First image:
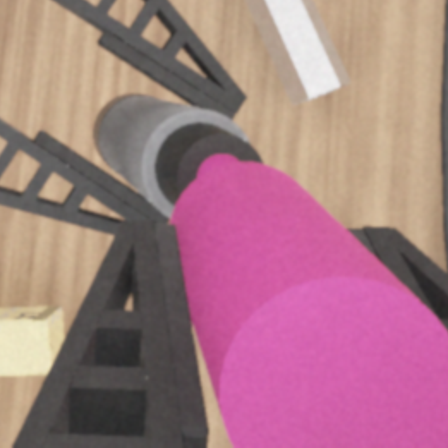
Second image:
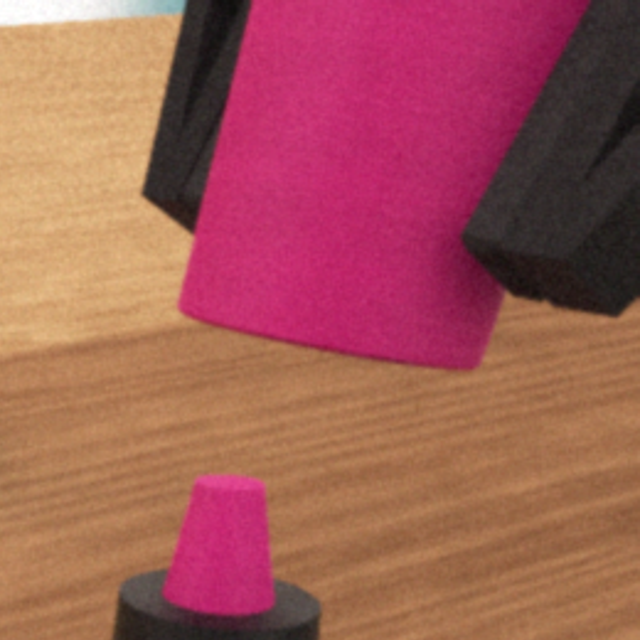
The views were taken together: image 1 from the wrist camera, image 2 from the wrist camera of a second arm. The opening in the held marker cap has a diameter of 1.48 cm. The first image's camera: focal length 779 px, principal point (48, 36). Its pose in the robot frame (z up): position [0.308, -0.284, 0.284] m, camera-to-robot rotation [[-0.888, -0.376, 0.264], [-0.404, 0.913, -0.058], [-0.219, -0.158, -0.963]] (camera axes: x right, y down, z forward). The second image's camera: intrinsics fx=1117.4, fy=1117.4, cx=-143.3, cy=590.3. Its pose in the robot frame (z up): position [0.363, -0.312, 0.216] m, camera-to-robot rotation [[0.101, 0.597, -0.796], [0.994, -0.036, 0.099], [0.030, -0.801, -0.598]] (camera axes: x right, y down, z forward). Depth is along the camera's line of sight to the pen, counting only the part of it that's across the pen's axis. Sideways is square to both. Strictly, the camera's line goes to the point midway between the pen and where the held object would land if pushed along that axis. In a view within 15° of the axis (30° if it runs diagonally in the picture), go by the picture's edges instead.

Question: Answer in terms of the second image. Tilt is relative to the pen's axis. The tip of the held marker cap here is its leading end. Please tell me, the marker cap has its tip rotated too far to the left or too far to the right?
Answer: Too far to the left.

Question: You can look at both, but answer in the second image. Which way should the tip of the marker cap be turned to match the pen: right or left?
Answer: Right
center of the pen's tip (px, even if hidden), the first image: (239, 188)
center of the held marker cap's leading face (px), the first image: (244, 235)
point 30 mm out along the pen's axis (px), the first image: (347, 244)
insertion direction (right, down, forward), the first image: [-0.07, 0.03, 1.00]
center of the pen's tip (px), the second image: (229, 482)
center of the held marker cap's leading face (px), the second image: (321, 338)
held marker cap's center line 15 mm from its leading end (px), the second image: (403, 65)
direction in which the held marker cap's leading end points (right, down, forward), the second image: [-0.15, 0.92, 0.35]
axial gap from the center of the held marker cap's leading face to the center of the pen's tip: 0.88 cm
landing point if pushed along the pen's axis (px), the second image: (303, 482)
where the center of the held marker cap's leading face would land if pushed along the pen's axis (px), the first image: (221, 220)

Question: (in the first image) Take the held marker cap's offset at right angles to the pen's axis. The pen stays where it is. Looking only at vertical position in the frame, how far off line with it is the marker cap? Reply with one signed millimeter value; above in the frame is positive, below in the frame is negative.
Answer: -4.6 mm

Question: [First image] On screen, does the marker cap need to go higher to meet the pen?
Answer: Yes
